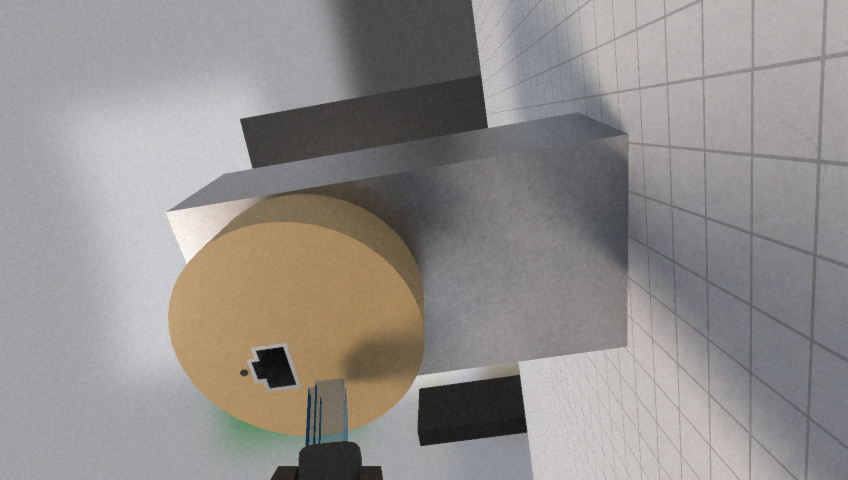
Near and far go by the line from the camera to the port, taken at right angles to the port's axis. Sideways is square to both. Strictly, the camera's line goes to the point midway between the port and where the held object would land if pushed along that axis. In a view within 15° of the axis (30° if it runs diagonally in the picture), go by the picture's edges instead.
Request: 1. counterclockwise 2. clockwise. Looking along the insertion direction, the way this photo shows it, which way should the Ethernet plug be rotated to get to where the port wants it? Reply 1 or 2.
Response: 1
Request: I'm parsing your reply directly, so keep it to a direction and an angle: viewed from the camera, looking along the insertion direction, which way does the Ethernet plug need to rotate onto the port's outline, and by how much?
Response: counterclockwise 9.8°
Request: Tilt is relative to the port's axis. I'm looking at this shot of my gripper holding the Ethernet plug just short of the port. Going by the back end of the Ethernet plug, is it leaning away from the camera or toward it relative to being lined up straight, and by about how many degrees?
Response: Away from the camera, 21.9°
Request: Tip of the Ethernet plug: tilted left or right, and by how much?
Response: Left by 14.7°
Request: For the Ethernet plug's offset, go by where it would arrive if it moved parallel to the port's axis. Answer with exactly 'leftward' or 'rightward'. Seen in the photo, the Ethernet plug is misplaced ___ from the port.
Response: rightward
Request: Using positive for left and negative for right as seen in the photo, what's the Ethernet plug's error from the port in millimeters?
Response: -15.1 mm
